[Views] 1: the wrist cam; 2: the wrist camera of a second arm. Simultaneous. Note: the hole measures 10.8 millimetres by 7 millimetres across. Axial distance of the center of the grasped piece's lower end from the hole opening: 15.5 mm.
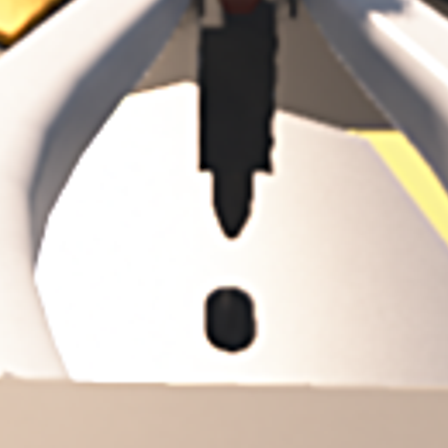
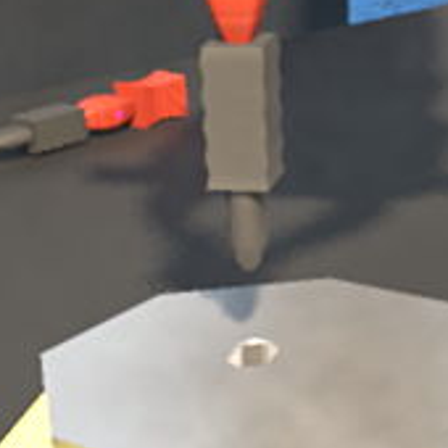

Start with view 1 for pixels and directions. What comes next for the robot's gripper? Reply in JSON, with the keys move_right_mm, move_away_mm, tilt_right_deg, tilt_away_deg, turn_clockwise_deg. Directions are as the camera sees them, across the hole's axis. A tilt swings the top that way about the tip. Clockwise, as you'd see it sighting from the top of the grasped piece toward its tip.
{"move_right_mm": 0.2, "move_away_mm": 0.2, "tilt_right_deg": 0, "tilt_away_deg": 0, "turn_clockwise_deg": 0}

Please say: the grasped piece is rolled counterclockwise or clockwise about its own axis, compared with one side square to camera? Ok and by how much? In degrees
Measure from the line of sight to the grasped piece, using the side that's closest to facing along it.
Counterclockwise, 3°
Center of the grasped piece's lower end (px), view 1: [231, 228]
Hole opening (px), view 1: [229, 318]
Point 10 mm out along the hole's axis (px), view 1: [231, 260]
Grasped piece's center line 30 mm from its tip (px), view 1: [236, 38]
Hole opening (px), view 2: [253, 353]
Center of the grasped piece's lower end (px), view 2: [250, 265]
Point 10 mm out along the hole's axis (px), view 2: [250, 297]
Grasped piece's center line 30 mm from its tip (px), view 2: [241, 78]
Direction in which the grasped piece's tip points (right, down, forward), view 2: [0.04, 0.86, 0.51]
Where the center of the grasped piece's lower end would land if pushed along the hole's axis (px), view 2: [254, 352]
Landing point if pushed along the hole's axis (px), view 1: [228, 319]
